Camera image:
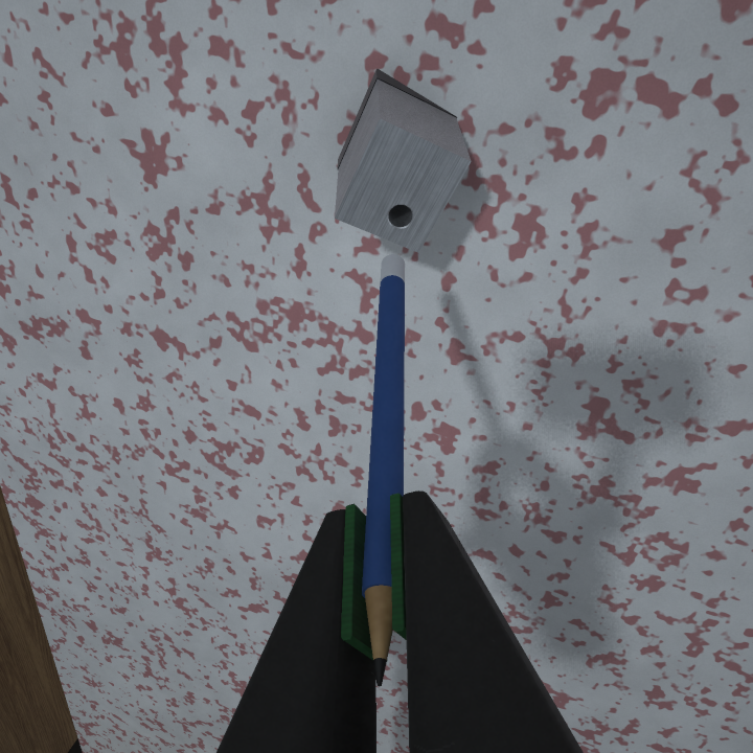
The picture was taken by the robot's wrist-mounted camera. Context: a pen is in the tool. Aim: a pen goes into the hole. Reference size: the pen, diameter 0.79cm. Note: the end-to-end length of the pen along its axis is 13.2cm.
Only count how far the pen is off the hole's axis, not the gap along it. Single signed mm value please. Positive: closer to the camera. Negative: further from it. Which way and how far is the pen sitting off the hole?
-1.1
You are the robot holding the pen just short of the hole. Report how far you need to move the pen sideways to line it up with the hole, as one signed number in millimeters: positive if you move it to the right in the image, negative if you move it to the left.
+3.9 mm
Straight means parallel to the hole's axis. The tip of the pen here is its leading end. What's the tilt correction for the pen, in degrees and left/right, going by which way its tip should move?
3° left
